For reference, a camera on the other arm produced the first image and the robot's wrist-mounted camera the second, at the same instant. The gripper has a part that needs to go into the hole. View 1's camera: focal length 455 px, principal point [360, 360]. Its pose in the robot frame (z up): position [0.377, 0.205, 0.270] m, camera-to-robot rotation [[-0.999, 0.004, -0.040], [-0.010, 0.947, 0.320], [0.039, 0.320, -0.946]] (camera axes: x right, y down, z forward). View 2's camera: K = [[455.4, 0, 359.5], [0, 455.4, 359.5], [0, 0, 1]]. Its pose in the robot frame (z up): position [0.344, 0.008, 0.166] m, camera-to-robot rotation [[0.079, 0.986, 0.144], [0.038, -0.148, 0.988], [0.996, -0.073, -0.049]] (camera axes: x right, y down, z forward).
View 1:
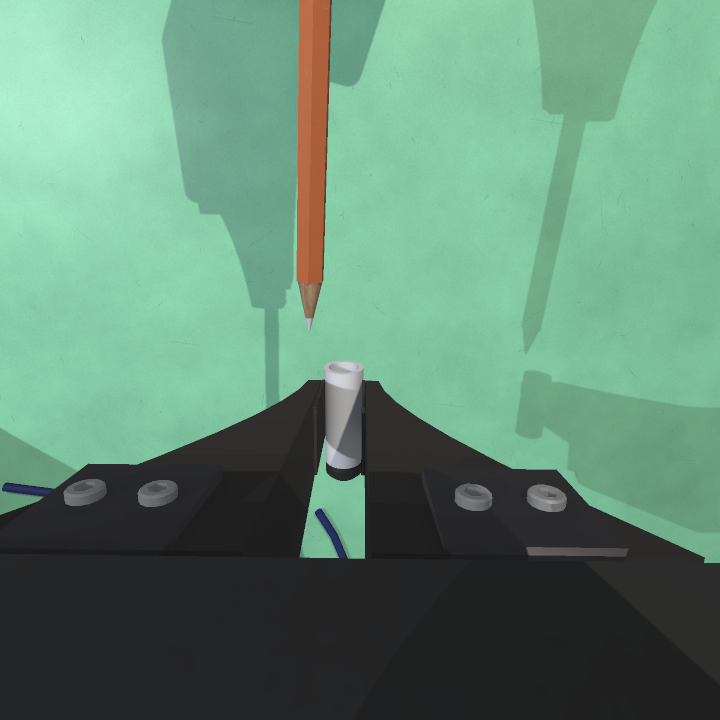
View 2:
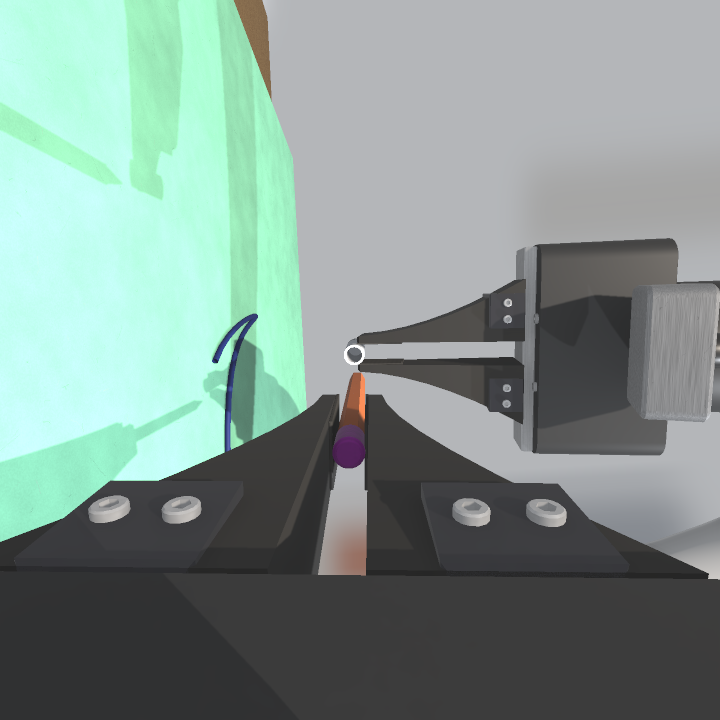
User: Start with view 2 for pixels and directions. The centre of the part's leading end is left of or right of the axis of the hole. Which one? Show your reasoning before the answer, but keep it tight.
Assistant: Leading end at [357, 375], hole at [354, 354]
Gap along the axis ≈ 11.3 mm
Pushed straight in, it lands at [358, 371]
Its miss has a component of 4.1 px right
Scale that way ≈ 1.88 px/mm
Offset = 4.1 / 1.88 = 2.2 mm
Final answer: right
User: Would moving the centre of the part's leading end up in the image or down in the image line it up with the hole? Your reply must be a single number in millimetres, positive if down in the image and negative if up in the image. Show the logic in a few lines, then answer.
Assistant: Leading end at [357, 375], hole at [354, 354]
Gap along the axis ≈ 11.3 mm
Pushed straight in, it lands at [358, 371]
Its miss has a component of 16.8 px down in the image
Scale that way ≈ 1.86 px/mm
Offset = 16.8 / 1.86 = 9.0 mm
Final answer: -9.0
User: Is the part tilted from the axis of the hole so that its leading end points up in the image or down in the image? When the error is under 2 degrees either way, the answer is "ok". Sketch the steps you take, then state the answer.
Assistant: Leading end at [357, 375]
50 mm back along its center line: [355, 392]
If it were straight, that would be at [355, 398]
The difference has a component of 5.9 px up in the image
At about 2.45 px/mm, that's 5.9 / 2.45 = 2.4 mm
Its rear end leans asin(2.4 / 50) = 3° that way, so its leading end points down in the image
Final answer: down
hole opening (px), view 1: [343, 367]
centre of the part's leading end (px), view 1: [309, 329]
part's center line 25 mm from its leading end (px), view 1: [311, 232]
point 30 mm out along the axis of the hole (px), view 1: [343, 257]
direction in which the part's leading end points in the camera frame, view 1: [-0.06, 0.94, 0.35]
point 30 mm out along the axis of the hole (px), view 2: [352, 363]
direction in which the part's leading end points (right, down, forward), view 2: [0.01, -0.10, 1.00]
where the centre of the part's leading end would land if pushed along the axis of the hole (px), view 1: [310, 369]
